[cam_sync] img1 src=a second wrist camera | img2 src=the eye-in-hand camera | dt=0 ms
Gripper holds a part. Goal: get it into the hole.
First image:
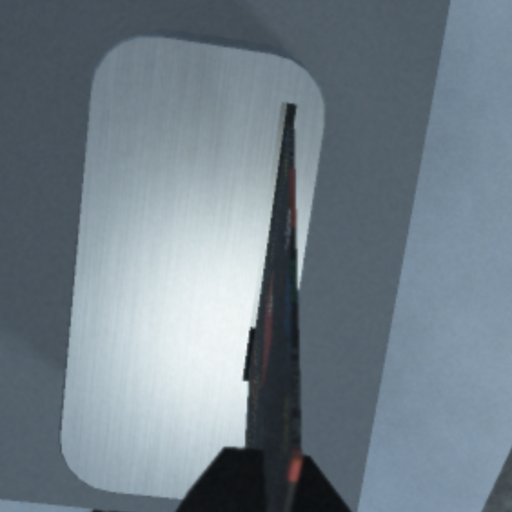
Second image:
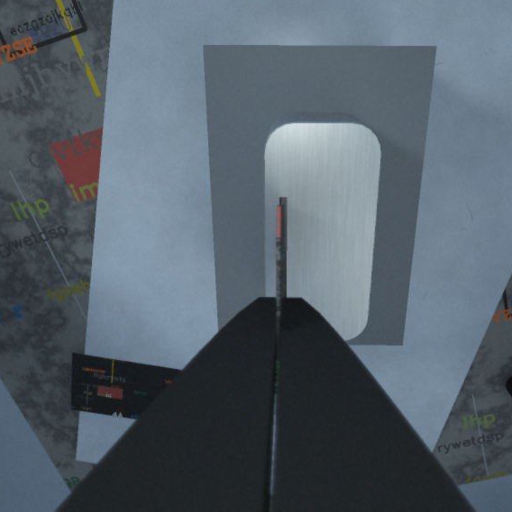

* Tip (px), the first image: (269, 254)
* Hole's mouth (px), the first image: (268, 248)
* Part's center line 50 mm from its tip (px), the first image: (264, 429)
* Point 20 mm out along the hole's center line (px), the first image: (270, 275)
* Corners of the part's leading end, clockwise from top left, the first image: (287, 125), (293, 126), (254, 364), (249, 364)
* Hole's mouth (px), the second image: (283, 263)
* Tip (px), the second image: (282, 272)
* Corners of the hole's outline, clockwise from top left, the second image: (279, 196), (287, 197), (286, 323), (279, 323)
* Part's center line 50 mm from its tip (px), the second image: (280, 299)
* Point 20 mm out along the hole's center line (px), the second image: (282, 285)
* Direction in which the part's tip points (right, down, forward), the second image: [0.01, -0.10, 0.99]
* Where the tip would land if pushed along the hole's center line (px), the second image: (283, 265)
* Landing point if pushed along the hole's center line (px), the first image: (269, 244)
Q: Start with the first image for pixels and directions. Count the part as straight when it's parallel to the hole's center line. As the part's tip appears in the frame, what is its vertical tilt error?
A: Tip tilted up
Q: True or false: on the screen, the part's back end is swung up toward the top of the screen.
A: False
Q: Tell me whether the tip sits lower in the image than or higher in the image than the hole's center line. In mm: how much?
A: Higher, 1 mm
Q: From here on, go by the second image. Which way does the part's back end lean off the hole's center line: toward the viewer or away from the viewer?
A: Toward
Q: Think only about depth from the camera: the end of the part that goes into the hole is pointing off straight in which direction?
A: Away from the camera
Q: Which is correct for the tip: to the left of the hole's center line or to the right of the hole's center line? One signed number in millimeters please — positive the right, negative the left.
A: 0
